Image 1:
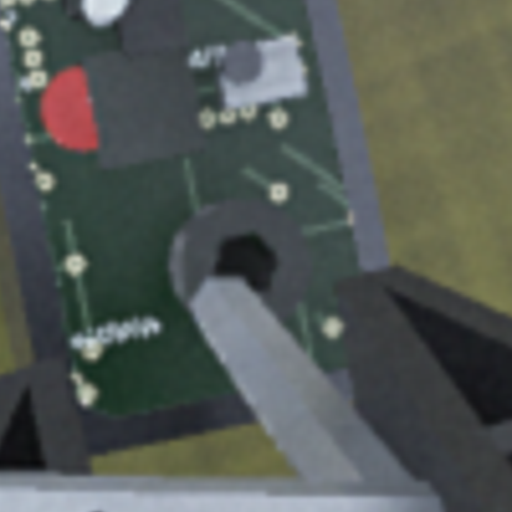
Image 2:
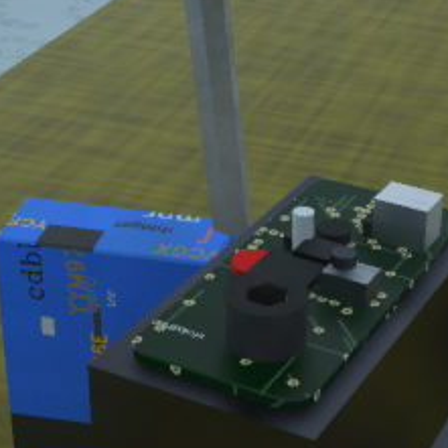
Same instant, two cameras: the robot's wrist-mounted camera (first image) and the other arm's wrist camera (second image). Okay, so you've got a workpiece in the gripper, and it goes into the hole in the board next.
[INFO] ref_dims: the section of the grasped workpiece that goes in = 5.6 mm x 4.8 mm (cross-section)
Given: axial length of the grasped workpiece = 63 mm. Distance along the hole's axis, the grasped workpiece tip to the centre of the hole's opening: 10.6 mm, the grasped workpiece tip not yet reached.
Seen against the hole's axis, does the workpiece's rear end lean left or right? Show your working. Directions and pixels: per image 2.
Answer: Tip at (232, 226)
30 mm back along its center line: (209, 27)
If it were straight, that would be at (234, 16)
The difference has a component of 23.6 px left
At about 8.08 px/mm, that's 23.6 / 8.08 = 2.9 mm
Its rear end leans asin(2.9 / 30) = 6° that way, so its tip points right
Answer: Left
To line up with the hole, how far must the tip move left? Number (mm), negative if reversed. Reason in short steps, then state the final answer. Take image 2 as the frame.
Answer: Tip at (232, 226), hole at (267, 293)
Gap along the axis ≈ 10.6 mm
Pushed straight in, it lands at (232, 292)
Its miss has a component of 34.9 px left
Scale that way ≈ 7.07 px/mm
Offset = 34.9 / 7.07 = 4.9 mm
Answer: -4.9
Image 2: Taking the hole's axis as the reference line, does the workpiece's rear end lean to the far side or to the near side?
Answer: Near side
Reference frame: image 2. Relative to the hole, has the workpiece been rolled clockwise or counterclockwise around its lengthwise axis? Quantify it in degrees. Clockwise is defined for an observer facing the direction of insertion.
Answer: 13 degrees clockwise
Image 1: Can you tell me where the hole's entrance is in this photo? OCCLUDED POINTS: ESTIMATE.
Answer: (246, 266)
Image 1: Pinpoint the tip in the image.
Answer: (221, 305)
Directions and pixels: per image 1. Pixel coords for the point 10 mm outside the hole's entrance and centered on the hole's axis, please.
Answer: (266, 269)
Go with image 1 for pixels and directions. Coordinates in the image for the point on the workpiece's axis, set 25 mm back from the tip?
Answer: (273, 375)
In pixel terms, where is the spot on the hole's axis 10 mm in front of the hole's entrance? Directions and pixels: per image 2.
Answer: (268, 231)
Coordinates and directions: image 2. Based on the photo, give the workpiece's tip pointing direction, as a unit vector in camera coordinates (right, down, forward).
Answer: [0.03, 0.80, 0.60]
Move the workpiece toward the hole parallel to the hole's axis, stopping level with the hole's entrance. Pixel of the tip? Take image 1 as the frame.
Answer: (203, 300)
